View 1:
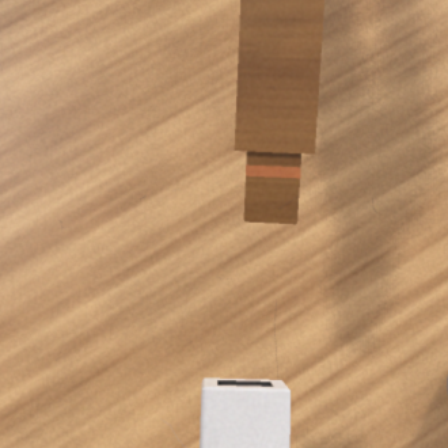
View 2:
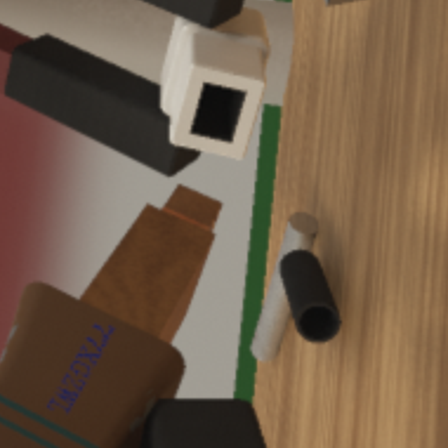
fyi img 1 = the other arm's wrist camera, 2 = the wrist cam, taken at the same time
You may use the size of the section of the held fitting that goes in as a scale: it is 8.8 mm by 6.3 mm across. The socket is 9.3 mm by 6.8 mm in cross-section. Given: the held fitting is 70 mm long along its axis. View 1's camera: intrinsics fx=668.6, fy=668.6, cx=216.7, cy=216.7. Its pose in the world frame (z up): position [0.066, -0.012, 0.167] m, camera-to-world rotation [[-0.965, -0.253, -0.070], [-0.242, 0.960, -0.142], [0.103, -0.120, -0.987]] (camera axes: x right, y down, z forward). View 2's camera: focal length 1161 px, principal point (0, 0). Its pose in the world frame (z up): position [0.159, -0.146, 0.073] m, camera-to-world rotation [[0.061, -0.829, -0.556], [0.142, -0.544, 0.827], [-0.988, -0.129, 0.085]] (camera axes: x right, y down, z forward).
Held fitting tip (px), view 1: (269, 219)
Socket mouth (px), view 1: (244, 383)
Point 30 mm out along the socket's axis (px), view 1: (248, 207)
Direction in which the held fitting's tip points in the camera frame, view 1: [-0.04, 0.98, 0.18]
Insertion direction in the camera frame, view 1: [-0.03, 0.99, -0.11]
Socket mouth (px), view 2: (217, 112)
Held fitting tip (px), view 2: (192, 218)
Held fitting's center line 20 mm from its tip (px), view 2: (146, 292)
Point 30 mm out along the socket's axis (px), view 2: (226, 213)
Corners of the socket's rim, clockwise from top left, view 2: (203, 81), (247, 91), (232, 143), (189, 133)
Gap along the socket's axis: 27 mm
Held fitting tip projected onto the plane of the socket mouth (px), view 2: (189, 126)
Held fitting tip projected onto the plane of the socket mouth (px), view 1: (266, 386)
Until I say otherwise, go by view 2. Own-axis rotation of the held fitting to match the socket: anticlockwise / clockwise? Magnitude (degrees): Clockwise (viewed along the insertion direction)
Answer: 3 deg anticlockwise
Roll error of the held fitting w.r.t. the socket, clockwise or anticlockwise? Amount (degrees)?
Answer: 3 deg clockwise
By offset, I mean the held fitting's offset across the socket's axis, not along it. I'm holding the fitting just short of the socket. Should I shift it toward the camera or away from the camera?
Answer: I should shift it toward the camera.
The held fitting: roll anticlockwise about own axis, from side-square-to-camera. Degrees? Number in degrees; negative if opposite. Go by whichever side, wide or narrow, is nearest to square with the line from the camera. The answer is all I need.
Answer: 10
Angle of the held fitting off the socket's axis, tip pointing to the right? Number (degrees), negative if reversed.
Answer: 16
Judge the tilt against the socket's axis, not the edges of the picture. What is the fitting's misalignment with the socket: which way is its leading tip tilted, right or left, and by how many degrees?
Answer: Right, 16 degrees
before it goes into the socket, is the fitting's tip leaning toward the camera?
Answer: no
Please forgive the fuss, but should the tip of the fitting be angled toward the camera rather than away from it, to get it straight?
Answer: Yes
